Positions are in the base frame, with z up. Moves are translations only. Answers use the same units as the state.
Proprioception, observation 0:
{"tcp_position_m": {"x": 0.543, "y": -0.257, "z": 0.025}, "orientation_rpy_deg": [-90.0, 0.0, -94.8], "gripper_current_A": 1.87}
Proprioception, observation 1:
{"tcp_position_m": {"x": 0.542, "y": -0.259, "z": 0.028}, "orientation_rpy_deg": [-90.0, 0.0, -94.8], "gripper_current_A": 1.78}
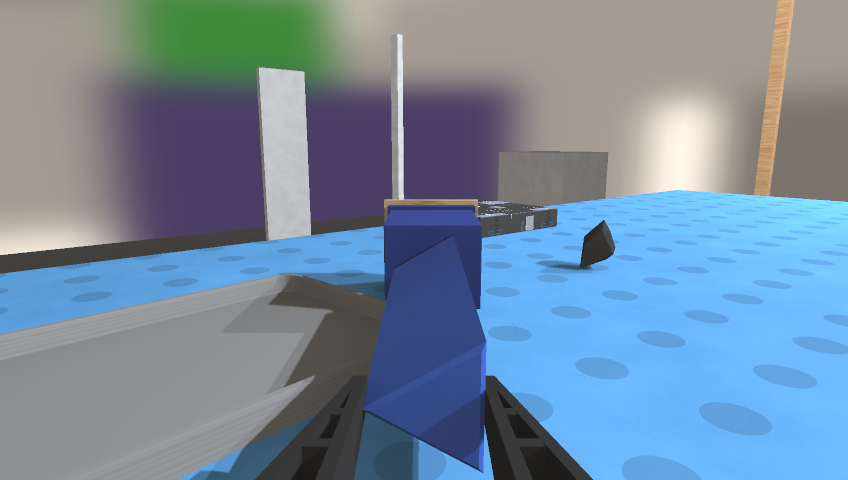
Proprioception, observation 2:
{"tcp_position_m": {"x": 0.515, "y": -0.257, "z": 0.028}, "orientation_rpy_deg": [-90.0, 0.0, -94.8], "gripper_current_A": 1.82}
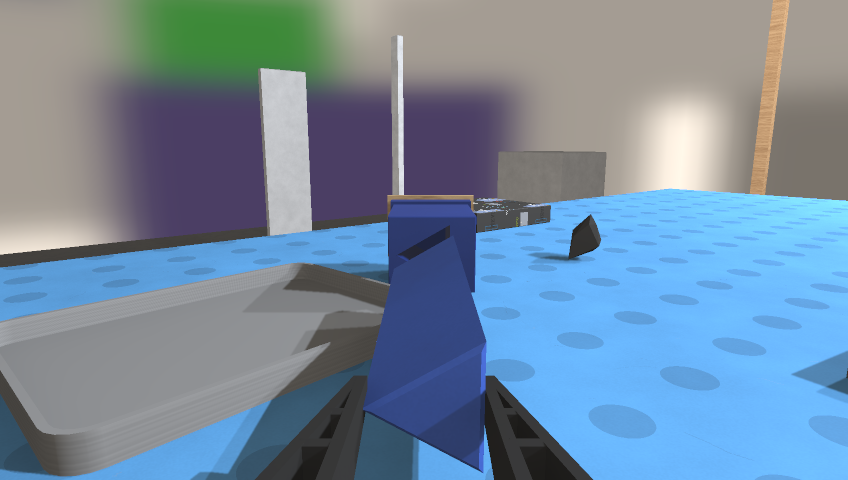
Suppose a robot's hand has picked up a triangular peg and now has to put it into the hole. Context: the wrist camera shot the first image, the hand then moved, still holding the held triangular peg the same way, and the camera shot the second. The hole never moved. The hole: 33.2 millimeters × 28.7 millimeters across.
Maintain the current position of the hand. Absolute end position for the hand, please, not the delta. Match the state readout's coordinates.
{"x": 0.515, "y": -0.257, "z": 0.028}
